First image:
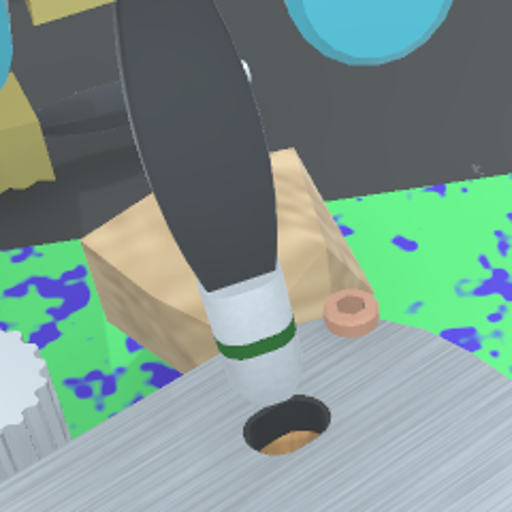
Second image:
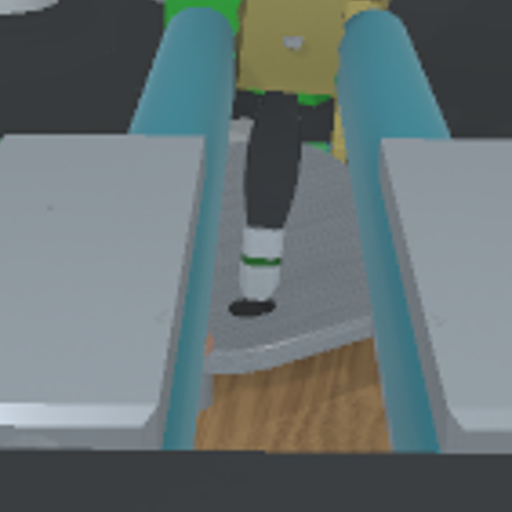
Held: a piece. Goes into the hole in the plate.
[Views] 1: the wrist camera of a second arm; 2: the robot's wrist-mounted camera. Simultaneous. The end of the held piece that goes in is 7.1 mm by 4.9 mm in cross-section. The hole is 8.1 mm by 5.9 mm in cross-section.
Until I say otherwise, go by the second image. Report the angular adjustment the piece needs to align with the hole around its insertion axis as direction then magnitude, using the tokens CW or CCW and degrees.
CCW 23

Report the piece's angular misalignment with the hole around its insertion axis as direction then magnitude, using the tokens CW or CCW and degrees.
CW 23

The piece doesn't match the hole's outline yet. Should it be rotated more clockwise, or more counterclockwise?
It should be rotated more counterclockwise.

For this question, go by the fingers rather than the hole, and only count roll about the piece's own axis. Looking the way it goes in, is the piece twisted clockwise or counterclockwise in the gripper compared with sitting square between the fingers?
It's twisted counterclockwise in the gripper.

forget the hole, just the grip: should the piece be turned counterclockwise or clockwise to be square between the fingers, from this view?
clockwise

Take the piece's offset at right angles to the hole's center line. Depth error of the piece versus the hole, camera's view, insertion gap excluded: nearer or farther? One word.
nearer

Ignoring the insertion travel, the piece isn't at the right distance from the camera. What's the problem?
It's too close to the camera.

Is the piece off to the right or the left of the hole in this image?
The right

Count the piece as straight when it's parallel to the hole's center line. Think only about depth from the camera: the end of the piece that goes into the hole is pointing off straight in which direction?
Toward the camera

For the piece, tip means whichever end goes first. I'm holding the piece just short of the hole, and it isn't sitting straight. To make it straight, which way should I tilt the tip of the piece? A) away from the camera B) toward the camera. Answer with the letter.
A

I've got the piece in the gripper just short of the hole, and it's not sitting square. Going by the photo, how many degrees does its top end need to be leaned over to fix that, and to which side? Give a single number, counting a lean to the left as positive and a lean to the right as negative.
6°
